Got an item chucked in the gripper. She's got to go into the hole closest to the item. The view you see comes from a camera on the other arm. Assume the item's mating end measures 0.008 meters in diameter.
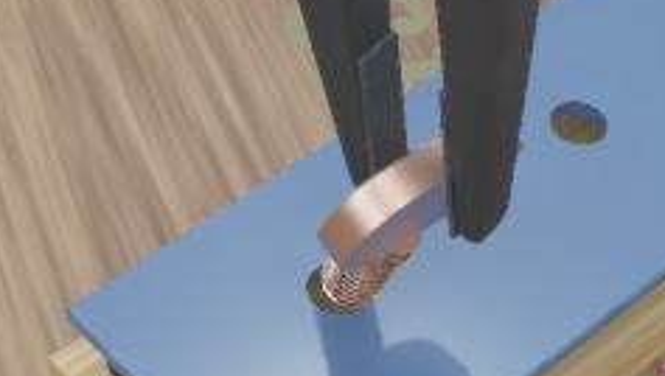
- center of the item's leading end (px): [348, 281]
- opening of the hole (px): [338, 288]
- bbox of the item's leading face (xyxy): [320, 254, 376, 308]
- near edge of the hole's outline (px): [334, 314]
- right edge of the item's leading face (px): [375, 289]
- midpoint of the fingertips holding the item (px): [429, 205]
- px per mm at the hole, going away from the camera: 6.1
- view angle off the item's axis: 32 degrees
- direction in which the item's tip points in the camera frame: [-0.30, 0.50, 0.81]
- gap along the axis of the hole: 3.1 mm
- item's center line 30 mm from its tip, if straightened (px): [372, 127]
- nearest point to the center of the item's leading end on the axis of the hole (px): [340, 274]
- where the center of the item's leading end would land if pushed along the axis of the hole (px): [345, 295]
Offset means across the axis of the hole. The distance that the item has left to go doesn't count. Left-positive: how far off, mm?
-1.1 mm
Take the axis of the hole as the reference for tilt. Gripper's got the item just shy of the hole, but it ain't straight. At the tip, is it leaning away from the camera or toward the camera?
Away
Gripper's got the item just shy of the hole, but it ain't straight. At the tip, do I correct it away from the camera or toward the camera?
Toward
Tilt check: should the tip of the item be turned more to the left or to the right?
right
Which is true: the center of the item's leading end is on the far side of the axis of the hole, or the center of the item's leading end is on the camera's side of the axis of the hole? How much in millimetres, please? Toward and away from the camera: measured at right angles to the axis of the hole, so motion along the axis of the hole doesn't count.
camera's side, 1.0 mm
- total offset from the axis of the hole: 1.5 mm
